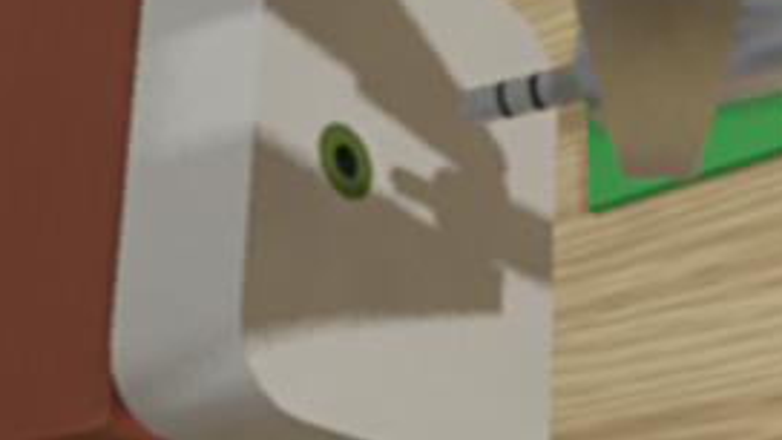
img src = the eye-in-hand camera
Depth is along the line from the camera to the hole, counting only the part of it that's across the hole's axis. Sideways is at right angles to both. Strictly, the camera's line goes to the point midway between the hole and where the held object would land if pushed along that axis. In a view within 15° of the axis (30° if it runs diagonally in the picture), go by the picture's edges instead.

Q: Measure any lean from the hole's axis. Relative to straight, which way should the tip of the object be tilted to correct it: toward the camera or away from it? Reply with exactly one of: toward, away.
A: away
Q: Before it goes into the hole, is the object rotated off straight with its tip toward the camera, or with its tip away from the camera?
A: It's rotated with its tip toward the camera.
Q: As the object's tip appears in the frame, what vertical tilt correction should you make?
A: Tip tilted down
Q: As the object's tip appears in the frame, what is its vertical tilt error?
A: Tip tilted up
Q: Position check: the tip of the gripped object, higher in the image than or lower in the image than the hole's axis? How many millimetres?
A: higher, 1.1 mm
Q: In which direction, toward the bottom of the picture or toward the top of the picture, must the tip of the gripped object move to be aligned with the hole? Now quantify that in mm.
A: down, 1.1 mm
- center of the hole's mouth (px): (346,161)
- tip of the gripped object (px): (466,109)
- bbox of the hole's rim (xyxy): [333, 143, 358, 179]
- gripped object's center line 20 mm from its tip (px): (655,64)
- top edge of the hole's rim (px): (339,143)
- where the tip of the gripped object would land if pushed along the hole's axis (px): (338,151)
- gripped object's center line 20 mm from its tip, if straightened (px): (643,51)
